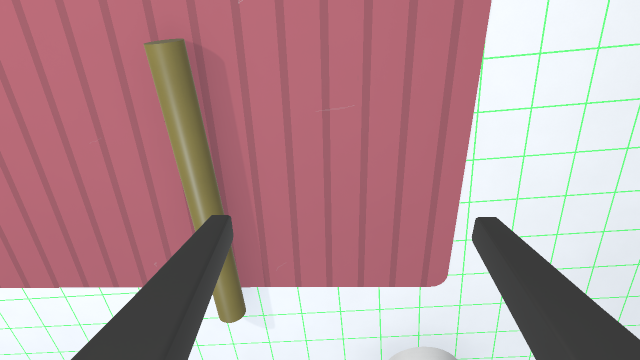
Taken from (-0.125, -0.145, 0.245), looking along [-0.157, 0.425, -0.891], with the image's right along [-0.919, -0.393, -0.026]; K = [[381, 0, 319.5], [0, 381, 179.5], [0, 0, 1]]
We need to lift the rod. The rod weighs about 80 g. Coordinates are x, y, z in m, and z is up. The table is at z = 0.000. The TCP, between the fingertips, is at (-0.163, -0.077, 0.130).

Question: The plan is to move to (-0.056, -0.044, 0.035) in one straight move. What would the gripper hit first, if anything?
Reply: Nothing

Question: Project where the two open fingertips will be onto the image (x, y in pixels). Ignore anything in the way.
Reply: (76, 115) and (225, 115)

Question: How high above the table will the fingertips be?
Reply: 0.035 m

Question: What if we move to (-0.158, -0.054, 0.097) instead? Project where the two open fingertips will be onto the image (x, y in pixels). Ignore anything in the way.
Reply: (224, 220) and (412, 222)

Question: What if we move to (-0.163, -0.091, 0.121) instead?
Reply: (248, 184) and (485, 186)
